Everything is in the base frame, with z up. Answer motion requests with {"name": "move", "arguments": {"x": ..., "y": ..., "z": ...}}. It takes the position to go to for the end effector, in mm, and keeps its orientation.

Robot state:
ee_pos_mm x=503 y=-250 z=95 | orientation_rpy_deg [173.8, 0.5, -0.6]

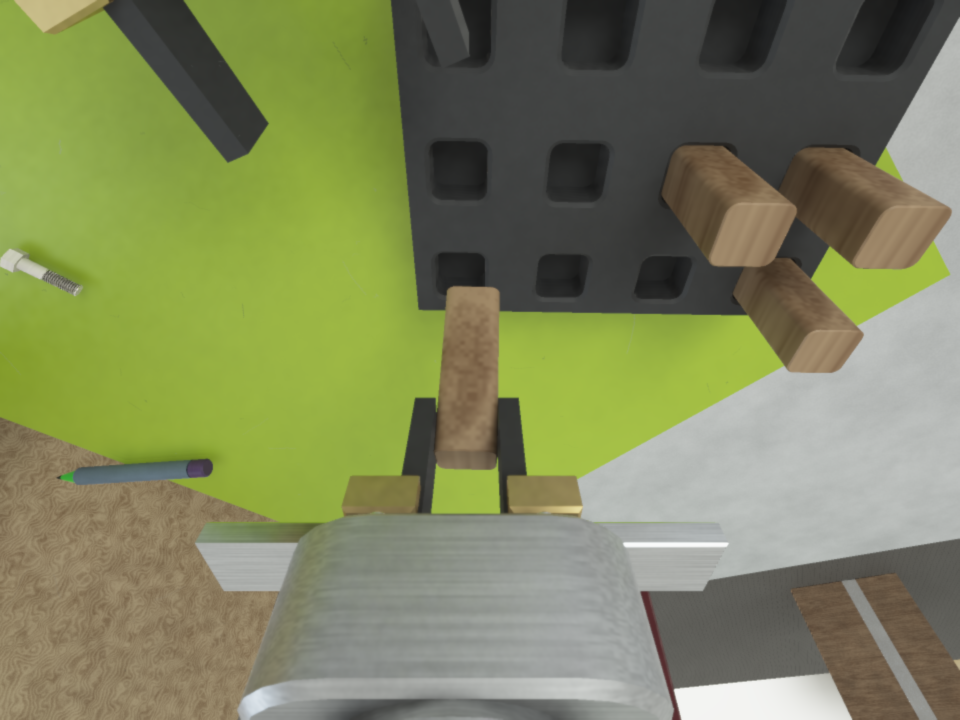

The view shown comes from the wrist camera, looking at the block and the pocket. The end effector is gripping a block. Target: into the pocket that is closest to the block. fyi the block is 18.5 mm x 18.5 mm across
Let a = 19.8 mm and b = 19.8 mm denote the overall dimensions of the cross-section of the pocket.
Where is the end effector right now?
x=503 y=-250 z=95

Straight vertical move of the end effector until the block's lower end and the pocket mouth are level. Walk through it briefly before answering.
Now at x=503 y=-250 z=95
Move by x=0 y=0 z=-19
x: 503 + 0 = 503
y: -250 + 0 = -250
z: 95 - 19 = 76
So: {"name": "move", "arguments": {"x": 503, "y": -250, "z": 76}}

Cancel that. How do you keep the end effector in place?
{"name": "move", "arguments": {"x": 503, "y": -250, "z": 95}}
